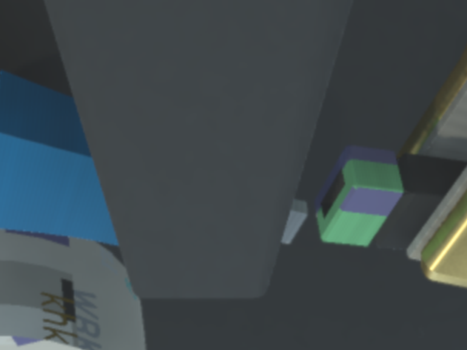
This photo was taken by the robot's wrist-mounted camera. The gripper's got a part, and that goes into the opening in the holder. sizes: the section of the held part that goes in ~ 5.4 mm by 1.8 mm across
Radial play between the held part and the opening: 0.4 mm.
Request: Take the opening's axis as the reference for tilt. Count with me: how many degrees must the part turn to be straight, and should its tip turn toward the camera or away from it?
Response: 3 degrees, away from the camera.
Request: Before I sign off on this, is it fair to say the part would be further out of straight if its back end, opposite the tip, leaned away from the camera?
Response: Yes
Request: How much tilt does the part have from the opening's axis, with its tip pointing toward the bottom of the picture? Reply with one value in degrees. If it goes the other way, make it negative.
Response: +6
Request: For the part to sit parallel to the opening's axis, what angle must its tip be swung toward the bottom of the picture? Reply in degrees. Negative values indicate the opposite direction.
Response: -6
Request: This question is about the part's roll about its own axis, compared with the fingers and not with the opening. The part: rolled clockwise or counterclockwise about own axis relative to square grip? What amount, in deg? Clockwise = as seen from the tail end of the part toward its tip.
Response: 0°
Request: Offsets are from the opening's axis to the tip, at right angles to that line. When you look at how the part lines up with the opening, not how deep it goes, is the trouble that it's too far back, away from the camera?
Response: Yes
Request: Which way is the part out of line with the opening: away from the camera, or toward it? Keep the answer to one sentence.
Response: It is out of line away from the camera.
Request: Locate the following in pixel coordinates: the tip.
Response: (298, 223)
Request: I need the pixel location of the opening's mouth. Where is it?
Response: (332, 193)
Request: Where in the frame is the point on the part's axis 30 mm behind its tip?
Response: (43, 164)
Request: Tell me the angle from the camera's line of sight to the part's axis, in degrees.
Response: 71°
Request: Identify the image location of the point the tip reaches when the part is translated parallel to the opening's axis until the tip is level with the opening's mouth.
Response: (324, 226)
